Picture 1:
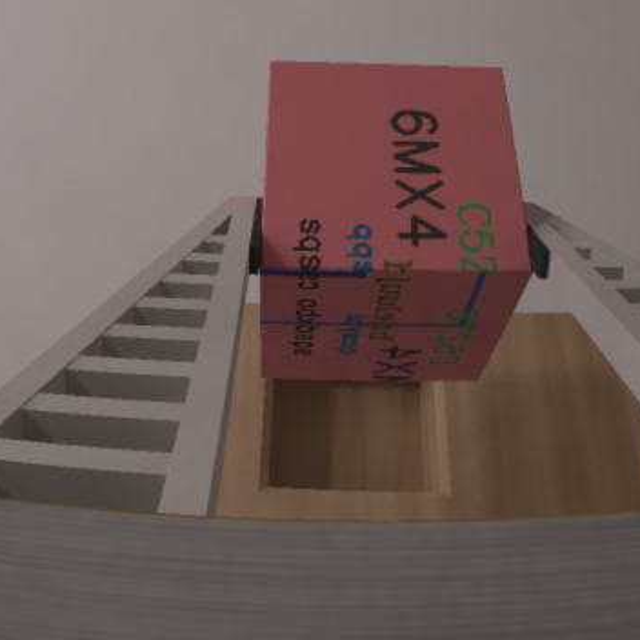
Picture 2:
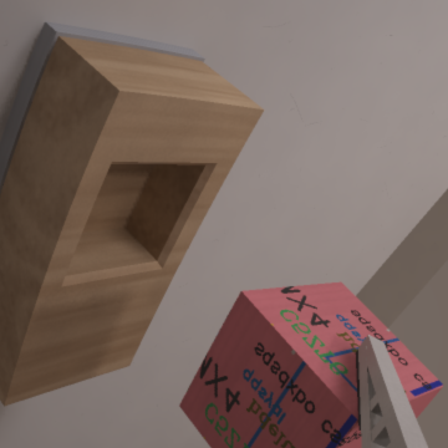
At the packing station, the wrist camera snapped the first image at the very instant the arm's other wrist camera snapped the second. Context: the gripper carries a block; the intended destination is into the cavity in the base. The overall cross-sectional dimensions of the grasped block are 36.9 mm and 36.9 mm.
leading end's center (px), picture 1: (368, 285)
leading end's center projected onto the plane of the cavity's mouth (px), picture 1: (340, 423)
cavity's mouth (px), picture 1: (355, 412)

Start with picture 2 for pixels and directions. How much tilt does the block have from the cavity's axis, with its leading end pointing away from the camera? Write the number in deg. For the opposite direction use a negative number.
6.9

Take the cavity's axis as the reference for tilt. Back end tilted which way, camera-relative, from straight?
Toward the camera.
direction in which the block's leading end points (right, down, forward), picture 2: [-0.64, -0.67, 0.37]
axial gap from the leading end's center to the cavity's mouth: 54.1 mm
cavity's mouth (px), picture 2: (140, 222)

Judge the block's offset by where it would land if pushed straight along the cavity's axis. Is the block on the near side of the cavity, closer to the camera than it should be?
Yes

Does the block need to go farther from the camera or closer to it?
Farther from the camera, by 4.4 mm.

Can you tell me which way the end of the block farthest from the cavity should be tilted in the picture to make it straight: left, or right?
Right
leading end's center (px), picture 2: (261, 341)
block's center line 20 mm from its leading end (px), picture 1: (380, 227)

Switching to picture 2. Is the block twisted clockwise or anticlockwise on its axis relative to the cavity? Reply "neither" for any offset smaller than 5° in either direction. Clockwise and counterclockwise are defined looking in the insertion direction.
neither

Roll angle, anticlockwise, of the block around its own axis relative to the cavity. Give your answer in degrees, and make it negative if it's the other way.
0.6
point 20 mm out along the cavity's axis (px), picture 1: (365, 368)
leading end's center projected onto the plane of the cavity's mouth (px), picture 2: (137, 213)
